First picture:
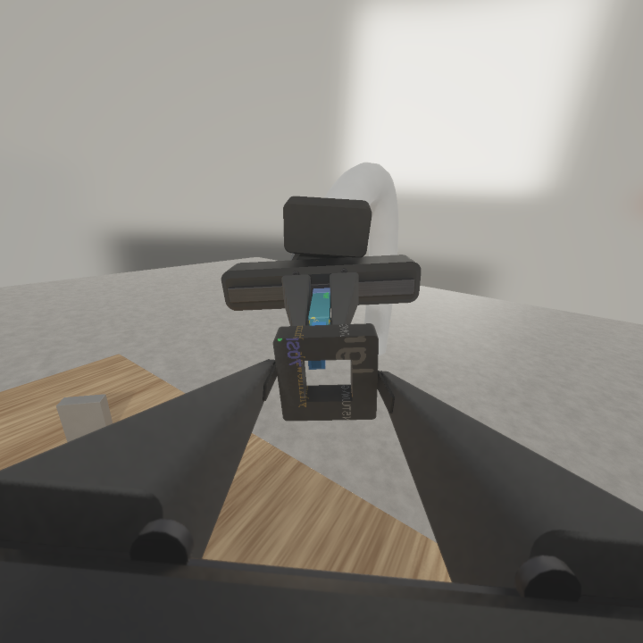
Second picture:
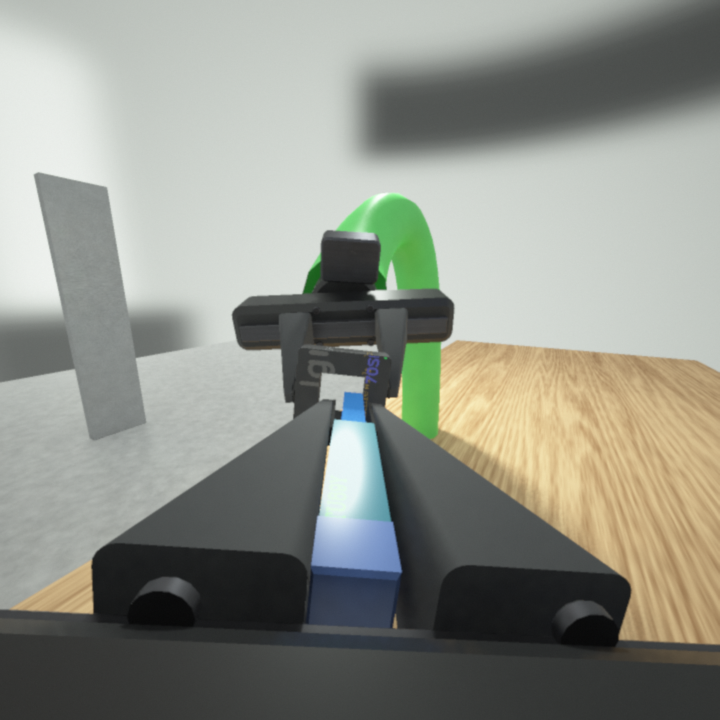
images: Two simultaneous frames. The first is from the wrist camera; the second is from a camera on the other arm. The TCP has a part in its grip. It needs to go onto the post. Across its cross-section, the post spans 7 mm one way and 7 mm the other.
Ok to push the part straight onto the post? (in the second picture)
No. Move the part 5 mm to the right. Then push it straight on.

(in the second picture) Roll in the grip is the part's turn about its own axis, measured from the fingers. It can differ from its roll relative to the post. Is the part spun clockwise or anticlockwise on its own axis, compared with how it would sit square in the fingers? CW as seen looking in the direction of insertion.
Anticlockwise
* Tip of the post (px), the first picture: (316,364)
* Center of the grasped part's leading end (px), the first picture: (327,366)
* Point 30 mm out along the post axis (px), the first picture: (311,415)
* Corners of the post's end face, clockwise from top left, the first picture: (311,359), (321,359), (321,368), (311,368)
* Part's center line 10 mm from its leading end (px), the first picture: (327,380)
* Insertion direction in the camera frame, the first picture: [0.03, -0.40, 0.92]
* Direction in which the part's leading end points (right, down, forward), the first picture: [0.03, -0.40, 0.92]
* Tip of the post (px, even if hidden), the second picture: (352,400)
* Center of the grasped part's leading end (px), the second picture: (340,397)
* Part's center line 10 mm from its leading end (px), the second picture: (341,390)
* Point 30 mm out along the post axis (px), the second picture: (352,381)
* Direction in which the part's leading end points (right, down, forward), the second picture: [0.02, 0.18, -0.98]
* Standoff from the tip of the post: 2 mm
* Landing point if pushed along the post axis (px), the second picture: (340,398)
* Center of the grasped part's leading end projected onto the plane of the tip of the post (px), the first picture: (327,363)

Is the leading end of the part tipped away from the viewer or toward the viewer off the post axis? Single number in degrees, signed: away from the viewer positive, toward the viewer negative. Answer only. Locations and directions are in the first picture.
0
